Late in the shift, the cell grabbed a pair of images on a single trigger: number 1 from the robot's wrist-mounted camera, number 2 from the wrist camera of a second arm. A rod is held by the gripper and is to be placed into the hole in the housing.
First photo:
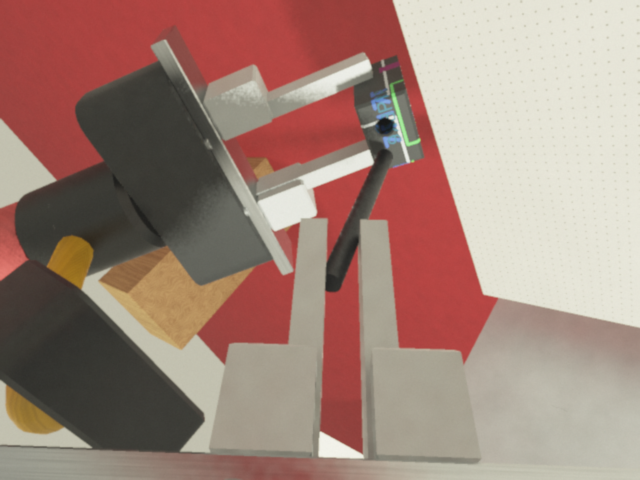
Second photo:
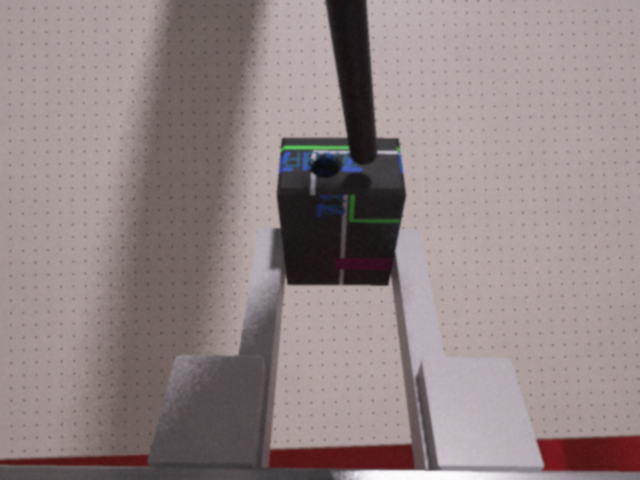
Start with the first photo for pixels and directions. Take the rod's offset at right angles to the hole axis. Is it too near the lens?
No
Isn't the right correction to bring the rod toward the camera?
Yes
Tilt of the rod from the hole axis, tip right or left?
right
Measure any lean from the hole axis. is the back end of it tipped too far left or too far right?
left
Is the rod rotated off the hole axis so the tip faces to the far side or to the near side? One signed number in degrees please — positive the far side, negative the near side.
6
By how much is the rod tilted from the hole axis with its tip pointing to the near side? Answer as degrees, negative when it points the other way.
-6
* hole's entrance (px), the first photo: [384, 126]
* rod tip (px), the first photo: [385, 156]
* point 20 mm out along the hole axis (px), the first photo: [388, 153]
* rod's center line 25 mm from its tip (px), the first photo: [371, 188]
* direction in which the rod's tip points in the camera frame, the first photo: [0.29, -0.56, 0.78]
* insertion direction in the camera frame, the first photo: [0.04, -0.63, 0.77]
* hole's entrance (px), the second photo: [324, 165]
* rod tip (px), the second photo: [363, 153]
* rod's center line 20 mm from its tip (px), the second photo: [355, 86]
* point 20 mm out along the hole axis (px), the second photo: [324, 89]
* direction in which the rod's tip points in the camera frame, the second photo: [0.15, 0.42, 0.90]
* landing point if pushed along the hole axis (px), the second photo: [361, 174]
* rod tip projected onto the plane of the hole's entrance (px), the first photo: [383, 148]
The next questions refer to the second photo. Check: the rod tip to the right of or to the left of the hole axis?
right
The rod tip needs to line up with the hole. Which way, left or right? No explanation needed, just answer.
left
